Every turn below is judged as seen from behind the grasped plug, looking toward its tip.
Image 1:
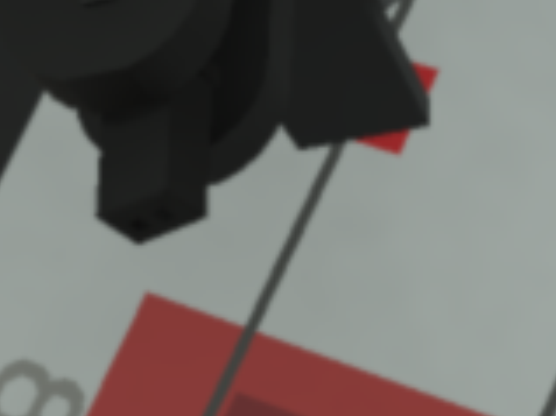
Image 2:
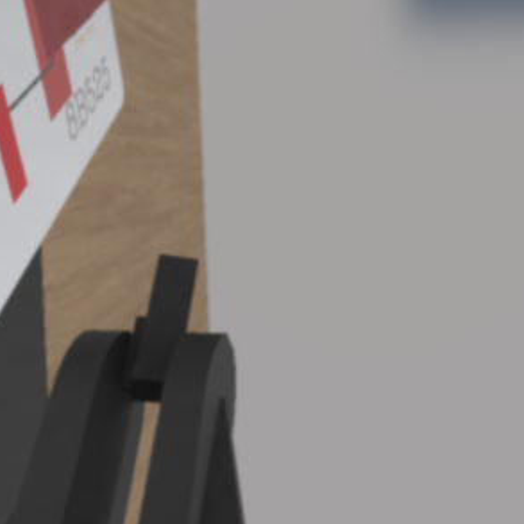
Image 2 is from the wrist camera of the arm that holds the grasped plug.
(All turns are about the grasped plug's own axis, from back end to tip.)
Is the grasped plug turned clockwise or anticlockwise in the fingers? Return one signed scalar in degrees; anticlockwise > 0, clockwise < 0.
-15
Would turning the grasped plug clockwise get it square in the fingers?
No
